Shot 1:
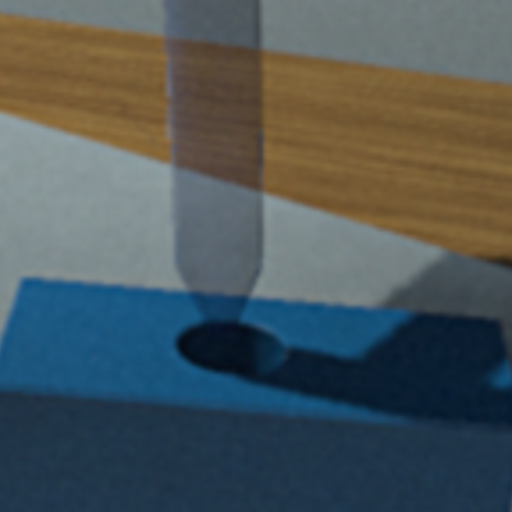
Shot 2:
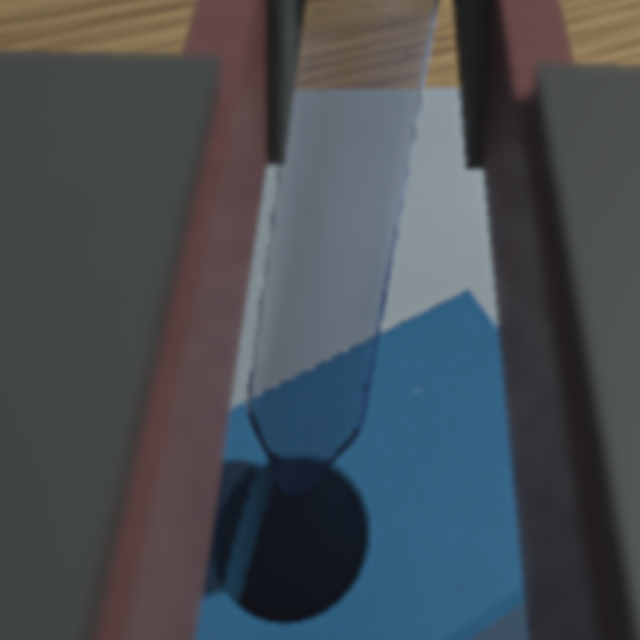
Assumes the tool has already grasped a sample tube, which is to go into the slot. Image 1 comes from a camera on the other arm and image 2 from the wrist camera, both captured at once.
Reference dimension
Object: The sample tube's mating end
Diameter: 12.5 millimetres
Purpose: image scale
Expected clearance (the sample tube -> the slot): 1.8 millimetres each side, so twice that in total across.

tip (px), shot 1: x=221, y=334
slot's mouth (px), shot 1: x=231, y=345
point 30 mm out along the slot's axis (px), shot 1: x=248, y=154
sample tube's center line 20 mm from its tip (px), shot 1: x=217, y=203
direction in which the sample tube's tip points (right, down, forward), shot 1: [0.01, 0.88, 0.47]
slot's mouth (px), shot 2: x=290, y=532
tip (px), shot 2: x=294, y=480
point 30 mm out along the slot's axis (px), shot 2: x=290, y=310
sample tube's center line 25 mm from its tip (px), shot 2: x=322, y=298
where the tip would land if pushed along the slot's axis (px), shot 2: x=294, y=502
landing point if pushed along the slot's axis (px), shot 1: x=219, y=353

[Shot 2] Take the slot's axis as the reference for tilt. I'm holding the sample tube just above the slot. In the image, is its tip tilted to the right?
No

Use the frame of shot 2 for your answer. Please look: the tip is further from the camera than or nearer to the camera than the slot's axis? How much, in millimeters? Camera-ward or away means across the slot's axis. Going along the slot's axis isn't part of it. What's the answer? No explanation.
3.0 mm further

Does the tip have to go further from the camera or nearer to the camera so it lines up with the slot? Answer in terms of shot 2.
nearer

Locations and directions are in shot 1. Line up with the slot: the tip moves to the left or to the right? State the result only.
right

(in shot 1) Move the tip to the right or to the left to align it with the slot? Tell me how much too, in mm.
1.6 mm right
